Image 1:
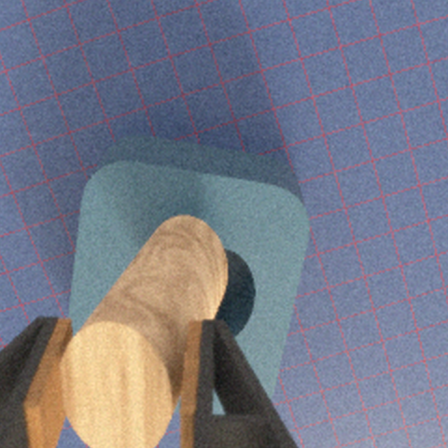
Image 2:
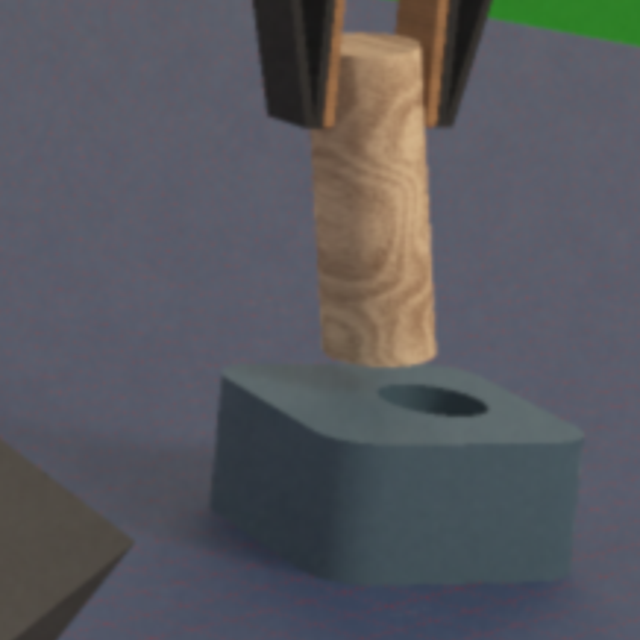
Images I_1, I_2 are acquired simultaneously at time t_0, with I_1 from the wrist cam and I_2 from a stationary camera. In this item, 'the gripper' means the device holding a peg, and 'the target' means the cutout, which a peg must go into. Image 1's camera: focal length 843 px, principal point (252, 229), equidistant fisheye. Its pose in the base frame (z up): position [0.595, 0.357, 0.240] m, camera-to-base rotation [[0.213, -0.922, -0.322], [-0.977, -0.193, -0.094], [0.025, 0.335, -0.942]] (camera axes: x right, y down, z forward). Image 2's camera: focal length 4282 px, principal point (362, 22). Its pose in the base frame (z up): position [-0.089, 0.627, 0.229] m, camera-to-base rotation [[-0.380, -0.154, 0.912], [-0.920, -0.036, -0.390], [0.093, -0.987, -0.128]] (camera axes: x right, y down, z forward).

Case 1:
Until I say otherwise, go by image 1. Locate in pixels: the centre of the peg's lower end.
(185, 269)
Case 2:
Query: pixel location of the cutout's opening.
(213, 298)
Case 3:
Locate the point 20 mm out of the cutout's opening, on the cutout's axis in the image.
(211, 343)
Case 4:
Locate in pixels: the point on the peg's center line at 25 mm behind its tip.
(156, 321)
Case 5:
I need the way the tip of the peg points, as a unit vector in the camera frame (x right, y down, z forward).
[0.13, -0.30, 0.95]
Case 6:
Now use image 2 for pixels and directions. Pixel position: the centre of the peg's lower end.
(378, 350)
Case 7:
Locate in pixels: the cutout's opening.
(433, 400)
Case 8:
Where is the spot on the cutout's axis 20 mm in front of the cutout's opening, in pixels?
(444, 278)
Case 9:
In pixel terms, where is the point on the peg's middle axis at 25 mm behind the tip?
(370, 199)
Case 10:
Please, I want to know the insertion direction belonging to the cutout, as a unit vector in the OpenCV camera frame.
[-0.09, 0.99, 0.13]
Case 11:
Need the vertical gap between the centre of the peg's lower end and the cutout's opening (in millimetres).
6.4
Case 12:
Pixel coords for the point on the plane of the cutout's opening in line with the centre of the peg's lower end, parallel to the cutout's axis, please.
(375, 388)
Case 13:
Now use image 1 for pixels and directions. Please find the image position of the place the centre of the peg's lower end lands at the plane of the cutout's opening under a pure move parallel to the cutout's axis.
(187, 257)
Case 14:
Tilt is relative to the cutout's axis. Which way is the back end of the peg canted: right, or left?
It's canted left.
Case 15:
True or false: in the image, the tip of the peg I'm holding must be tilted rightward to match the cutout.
False
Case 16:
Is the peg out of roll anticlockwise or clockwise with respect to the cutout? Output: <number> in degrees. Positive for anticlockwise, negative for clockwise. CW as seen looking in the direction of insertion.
9
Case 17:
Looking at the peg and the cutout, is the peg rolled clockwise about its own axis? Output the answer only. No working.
no
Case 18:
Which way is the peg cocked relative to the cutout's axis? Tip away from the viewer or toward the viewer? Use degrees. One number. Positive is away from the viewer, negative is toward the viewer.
1
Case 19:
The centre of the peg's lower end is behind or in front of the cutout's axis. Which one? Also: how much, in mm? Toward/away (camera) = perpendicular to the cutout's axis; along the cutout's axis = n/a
8.5 mm in front
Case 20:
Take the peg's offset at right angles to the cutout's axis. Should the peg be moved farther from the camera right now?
Yes
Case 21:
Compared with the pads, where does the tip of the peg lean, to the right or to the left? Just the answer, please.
right
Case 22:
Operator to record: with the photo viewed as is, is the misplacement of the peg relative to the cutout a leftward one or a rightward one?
Leftward
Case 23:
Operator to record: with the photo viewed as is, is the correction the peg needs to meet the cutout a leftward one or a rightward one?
Rightward
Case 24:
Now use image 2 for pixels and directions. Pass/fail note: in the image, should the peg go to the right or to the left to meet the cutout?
To the right
